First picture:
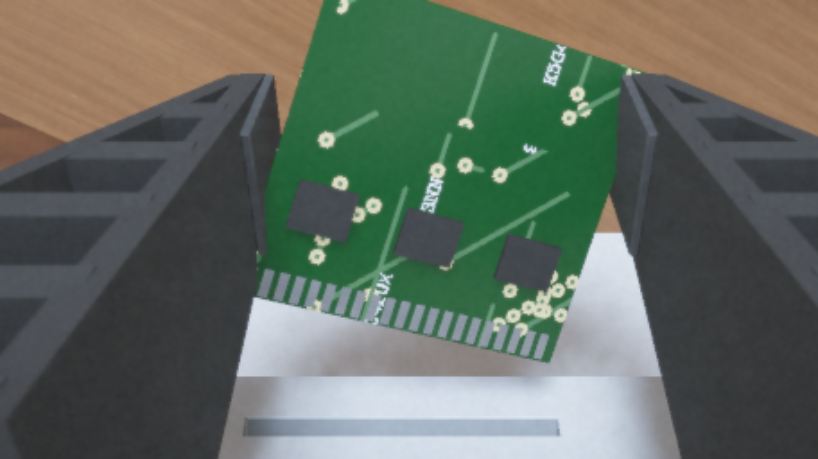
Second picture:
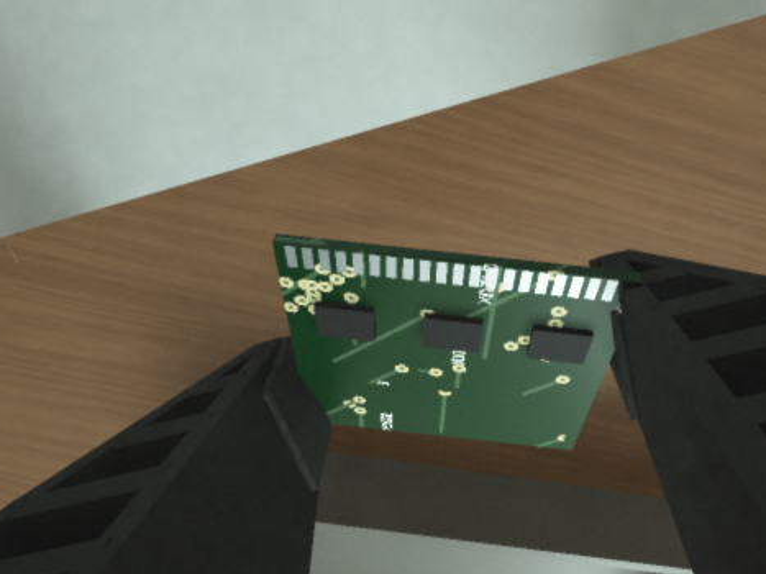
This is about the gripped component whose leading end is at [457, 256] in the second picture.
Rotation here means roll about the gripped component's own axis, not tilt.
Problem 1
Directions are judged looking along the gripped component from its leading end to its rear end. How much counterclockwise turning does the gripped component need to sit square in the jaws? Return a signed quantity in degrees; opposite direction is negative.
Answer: 12
